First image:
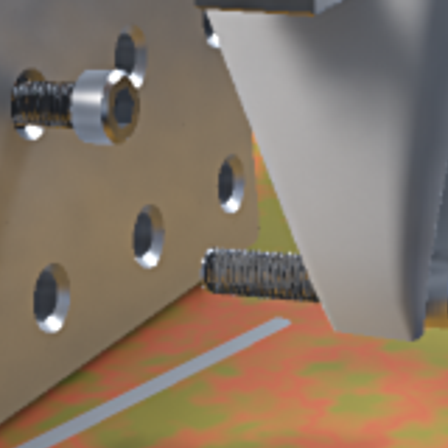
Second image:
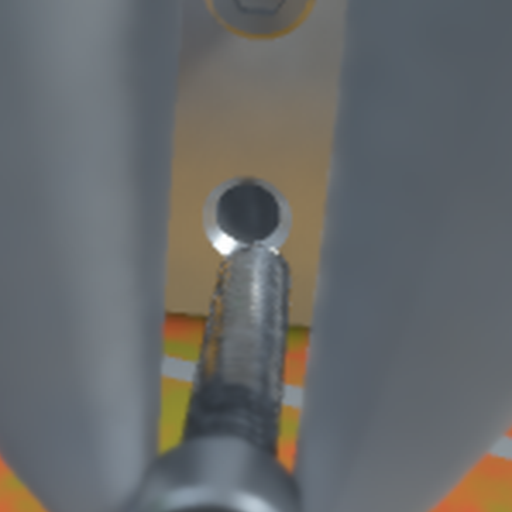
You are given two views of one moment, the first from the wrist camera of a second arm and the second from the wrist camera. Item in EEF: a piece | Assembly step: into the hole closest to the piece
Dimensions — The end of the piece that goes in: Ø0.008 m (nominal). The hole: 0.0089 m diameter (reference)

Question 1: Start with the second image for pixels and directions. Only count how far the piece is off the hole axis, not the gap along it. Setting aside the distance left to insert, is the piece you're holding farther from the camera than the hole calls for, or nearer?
Nearer

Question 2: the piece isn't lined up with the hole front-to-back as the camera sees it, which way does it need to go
back, away from the camera

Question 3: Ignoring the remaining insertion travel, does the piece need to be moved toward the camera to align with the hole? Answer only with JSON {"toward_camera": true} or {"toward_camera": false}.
{"toward_camera": false}

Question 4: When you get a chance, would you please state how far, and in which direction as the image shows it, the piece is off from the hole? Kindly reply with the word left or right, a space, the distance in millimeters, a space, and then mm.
right 2.1 mm
